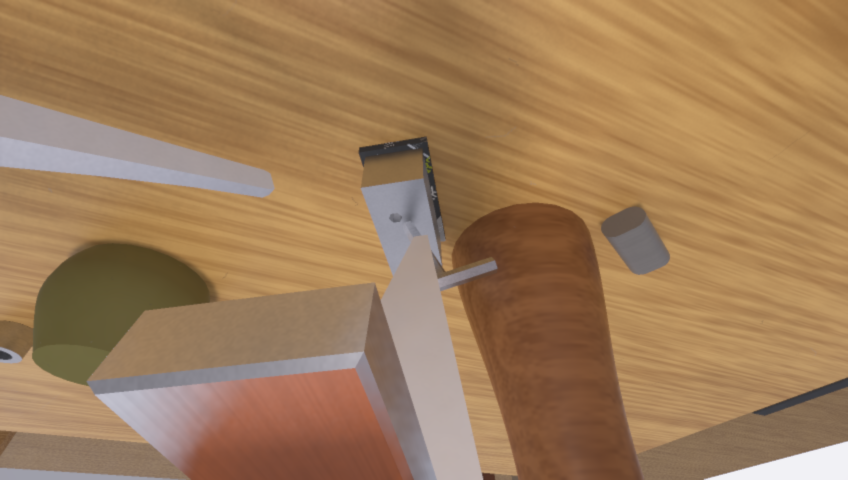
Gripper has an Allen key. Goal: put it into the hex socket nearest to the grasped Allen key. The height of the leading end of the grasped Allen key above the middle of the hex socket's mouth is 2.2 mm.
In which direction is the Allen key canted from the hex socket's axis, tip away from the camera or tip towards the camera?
Away

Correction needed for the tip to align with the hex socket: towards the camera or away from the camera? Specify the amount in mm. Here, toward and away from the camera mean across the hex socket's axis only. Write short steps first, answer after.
Tip at [408, 226], hex socket at [395, 217]
Gap along the axis ≈ 2.2 mm
Pushed straight in, it lands at [408, 222]
Its miss has a component of 4.5 px away from the camera
Scale that way ≈ 1.79 px/mm
Offset = 4.5 / 1.79 = 2.5 mm
Answer: Towards, 2.5 mm

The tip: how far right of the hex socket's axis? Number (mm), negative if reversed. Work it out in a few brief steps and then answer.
Tip at [408, 226], hex socket at [395, 217]
Gap along the axis ≈ 2.2 mm
Pushed straight in, it lands at [408, 222]
Its miss has a component of 13.0 px right
Scale that way ≈ 2.45 px/mm
Offset = 13.0 / 2.45 = 5.3 mm
Answer: 5.3

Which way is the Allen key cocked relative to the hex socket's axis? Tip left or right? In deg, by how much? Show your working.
Tip at [408, 226]
50 mm back along its center line: [445, 285]
If it were straight, that would be at [407, 335]
The difference has a component of 34.0 px right
At about 3.29 px/mm, that's 34.0 / 3.29 = 10.3 mm
Its back end leans asin(10.3 / 50) = 12° that way, so its tip points left
Answer: Left, 12°

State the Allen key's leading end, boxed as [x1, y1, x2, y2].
[402, 220, 414, 231]

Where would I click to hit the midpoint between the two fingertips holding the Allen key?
[424, 251]

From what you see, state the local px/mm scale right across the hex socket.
2.5
